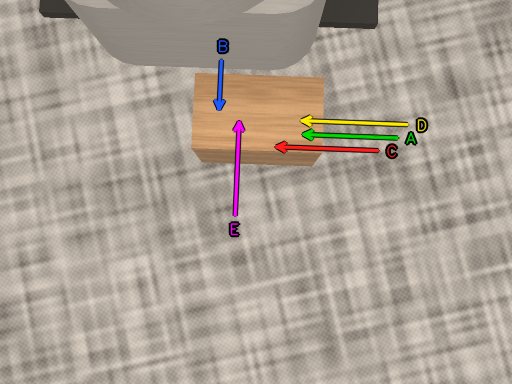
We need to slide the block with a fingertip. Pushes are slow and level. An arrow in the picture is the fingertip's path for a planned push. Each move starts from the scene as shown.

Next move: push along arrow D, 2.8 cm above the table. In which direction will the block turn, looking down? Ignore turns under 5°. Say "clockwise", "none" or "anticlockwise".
none

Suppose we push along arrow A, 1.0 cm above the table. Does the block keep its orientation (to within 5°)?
Yes
